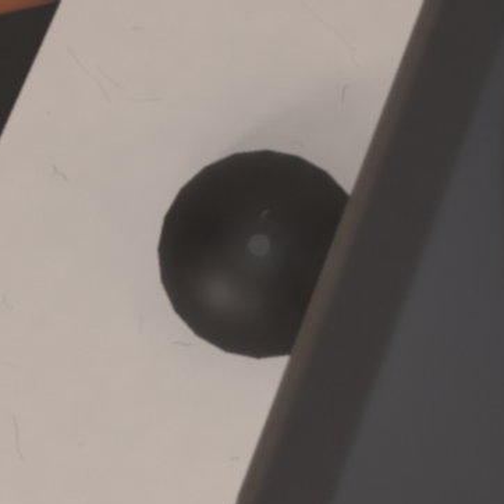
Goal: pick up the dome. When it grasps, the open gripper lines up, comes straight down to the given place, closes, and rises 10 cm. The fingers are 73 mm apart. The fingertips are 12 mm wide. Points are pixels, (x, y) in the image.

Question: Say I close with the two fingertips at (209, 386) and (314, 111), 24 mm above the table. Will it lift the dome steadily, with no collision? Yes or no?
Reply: No
